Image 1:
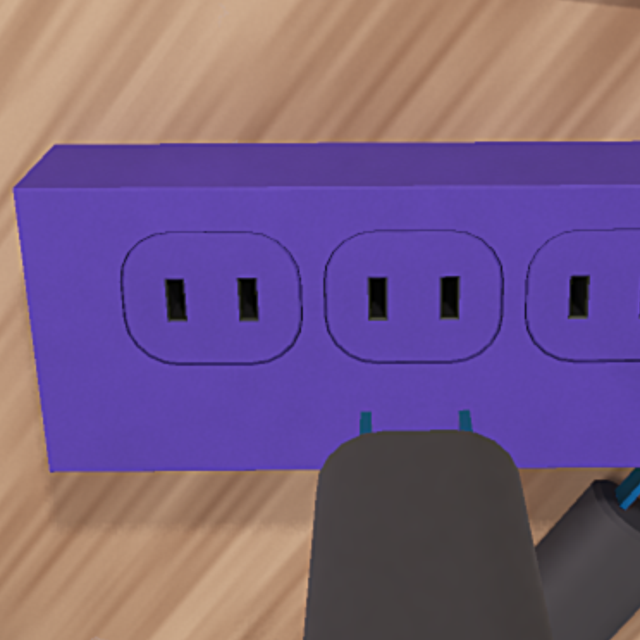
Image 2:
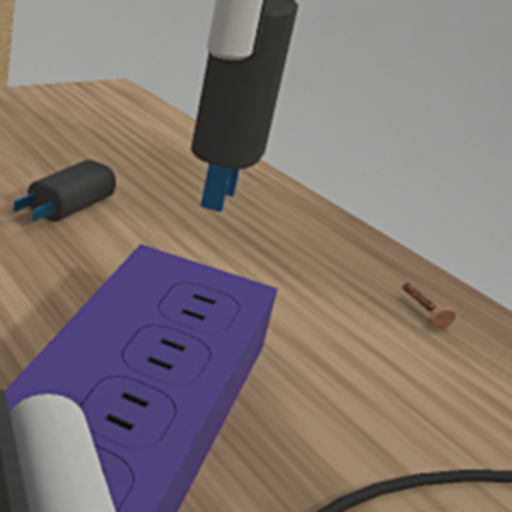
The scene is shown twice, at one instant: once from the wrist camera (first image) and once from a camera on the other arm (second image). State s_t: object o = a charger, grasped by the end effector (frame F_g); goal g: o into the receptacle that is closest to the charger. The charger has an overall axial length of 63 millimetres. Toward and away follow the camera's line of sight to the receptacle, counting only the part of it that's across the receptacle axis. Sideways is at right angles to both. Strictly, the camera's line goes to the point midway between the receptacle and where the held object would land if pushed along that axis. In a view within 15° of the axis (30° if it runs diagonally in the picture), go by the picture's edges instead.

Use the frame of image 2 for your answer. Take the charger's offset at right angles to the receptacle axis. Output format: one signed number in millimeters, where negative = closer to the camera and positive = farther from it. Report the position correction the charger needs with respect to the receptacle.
0.8
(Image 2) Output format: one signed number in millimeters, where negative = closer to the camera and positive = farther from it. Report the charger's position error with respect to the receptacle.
-0.8
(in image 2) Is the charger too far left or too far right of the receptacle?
right
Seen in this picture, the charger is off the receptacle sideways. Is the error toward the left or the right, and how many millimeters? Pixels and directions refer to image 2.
Toward the right, 5.9 mm
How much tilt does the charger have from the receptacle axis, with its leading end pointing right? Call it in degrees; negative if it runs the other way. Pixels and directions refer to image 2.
0
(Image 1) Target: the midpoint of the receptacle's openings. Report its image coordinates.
[413, 298]
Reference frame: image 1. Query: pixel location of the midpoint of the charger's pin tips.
[415, 431]
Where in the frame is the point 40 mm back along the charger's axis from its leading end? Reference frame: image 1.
[425, 620]
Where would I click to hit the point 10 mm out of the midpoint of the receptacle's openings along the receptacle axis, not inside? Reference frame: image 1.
[414, 321]
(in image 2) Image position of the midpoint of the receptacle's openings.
[166, 353]
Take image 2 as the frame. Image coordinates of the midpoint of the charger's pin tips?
[217, 201]
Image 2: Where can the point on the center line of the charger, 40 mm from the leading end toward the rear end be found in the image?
[242, 78]
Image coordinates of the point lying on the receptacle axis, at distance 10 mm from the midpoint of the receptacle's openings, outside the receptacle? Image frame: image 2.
[171, 329]
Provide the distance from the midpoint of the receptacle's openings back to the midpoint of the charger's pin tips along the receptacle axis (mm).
59.6 mm
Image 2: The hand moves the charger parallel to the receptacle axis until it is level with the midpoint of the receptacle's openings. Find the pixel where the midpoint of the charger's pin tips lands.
[184, 359]
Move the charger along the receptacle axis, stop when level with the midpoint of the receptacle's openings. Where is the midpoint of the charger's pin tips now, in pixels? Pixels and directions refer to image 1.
[411, 267]
